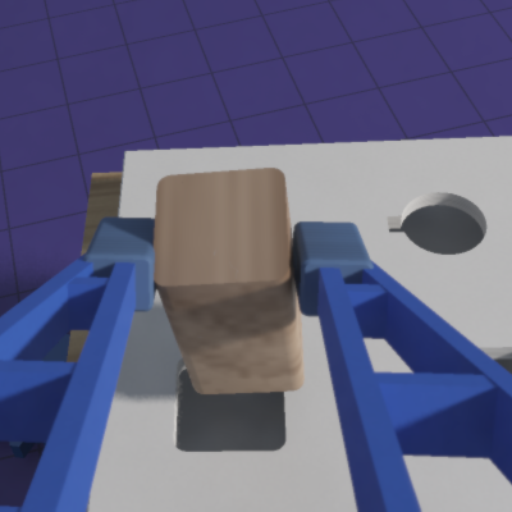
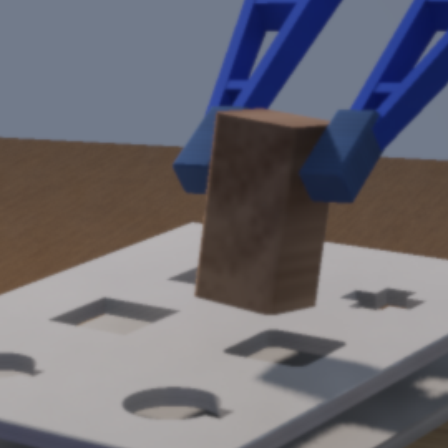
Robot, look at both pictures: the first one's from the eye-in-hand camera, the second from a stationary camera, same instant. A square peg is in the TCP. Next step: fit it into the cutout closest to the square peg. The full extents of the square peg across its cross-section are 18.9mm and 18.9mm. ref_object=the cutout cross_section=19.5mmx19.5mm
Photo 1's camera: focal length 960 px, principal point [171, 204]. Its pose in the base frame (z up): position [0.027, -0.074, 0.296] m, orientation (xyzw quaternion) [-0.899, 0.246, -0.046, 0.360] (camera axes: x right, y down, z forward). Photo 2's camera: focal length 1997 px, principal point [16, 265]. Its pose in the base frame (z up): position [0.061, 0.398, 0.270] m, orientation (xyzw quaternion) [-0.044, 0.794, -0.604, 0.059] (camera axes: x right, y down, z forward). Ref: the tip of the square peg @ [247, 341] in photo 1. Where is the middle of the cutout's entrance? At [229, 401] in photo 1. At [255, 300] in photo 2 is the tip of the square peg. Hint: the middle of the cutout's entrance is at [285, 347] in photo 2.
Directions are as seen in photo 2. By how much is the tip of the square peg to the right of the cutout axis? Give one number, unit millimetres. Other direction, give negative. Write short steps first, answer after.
Leading end at [255, 300], cutout at [285, 347]
Gap along the axis ≈ 10.7 mm
Pushed straight in, it lands at [255, 351]
Its miss has a component of 29.6 px to the left
Scale that way ≈ 4.95 px/mm
Offset = 29.6 / 4.95 = 6.0 mm
So: -6.0
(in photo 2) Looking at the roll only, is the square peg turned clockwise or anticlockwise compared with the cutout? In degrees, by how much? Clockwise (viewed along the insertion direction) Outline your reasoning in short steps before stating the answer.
Across its leading end, its midline runs from [216, 290] to [295, 311]
Matched to the cutout, that would run from [215, 290] to [295, 311]
So it's rolled about 1° clockwise
So: 1° clockwise
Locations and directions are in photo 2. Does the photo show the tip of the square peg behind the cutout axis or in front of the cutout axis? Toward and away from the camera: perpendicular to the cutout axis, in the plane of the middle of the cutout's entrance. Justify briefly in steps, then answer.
Photo 2: leading end at [255, 300], cutout at [285, 347]
Photo 1: leading end at [247, 341], cutout at [229, 401]
Let g be the gap along the axis, d the offset away from photo 2's camera, and s the offset to the right in photo 2
s ≈ -6.0 mm
In photo 2 it looks 9.4 mm out along the axis: 0.95 g + 0.31 d = 9.4
In photo 1 it looks 9.8 mm out along the axis: 0.51 g - 0.77 d - 0.39 s = 9.8
Solving: g = 10.7 mm, d = -2.6 mm
So: in front
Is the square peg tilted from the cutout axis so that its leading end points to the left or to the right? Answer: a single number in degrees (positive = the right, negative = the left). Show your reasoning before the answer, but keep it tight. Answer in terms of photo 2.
Leading end at [255, 300]
30 mm back along its center line: [273, 154]
If it were straight, that would be at [253, 155]
The difference has a component of 20.0 px to the right
At about 5.08 px/mm, that's 20.0 / 5.08 = 3.9 mm
Its upper end leans asin(3.9 / 30) = 7° that way, so its leading end points to the left
So: -7
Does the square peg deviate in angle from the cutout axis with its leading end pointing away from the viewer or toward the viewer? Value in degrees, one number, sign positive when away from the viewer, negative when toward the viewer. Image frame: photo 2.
-5
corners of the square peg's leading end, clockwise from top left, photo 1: [194, 296], [300, 290], [305, 390], [192, 394]
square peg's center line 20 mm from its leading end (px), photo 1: [234, 285]
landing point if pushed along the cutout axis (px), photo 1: [249, 374]
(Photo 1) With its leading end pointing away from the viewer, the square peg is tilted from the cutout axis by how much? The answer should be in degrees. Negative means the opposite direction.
8
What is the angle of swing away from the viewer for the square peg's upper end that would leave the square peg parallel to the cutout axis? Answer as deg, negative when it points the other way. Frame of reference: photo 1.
8
